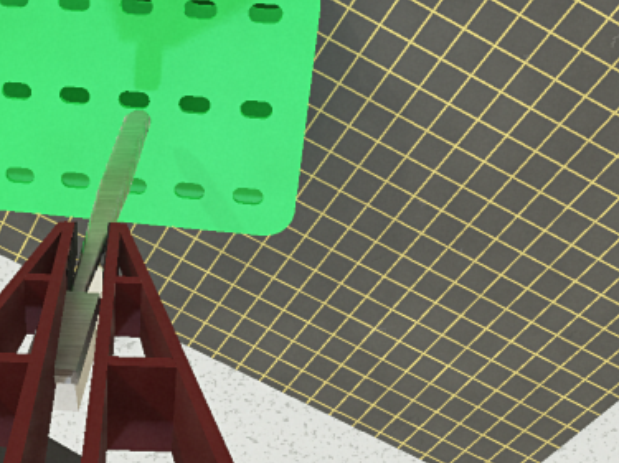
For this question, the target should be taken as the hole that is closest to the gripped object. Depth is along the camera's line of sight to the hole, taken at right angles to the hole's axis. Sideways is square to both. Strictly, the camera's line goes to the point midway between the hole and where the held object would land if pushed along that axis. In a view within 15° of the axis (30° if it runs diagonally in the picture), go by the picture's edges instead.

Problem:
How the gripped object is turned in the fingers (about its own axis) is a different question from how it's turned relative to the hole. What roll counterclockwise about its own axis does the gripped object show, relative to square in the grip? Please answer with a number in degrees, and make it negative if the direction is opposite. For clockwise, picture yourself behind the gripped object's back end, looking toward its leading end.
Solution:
4
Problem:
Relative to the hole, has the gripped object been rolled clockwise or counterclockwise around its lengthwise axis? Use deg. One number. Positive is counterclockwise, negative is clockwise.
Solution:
4
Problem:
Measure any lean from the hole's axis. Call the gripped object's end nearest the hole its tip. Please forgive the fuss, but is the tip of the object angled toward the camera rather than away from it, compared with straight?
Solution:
Yes
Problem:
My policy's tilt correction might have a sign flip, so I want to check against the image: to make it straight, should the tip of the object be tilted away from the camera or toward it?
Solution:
The tip should be tilted away from the camera.
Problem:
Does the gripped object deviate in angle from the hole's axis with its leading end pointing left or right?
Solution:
Left
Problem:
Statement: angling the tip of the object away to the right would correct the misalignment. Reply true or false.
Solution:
true
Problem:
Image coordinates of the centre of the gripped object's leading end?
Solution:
(139, 114)
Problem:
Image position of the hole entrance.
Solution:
(134, 100)
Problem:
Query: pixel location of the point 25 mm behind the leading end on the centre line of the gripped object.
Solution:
(126, 152)
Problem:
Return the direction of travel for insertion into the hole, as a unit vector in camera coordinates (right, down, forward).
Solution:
[0.16, -0.44, 0.89]
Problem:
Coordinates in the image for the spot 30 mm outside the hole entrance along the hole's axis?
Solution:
(117, 131)
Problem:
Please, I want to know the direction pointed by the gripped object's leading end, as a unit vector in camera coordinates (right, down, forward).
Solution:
[0.16, -0.55, 0.82]
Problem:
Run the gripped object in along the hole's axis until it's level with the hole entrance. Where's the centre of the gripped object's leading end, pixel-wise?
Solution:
(145, 101)
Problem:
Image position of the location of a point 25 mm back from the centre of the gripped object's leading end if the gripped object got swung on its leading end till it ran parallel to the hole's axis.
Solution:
(125, 142)
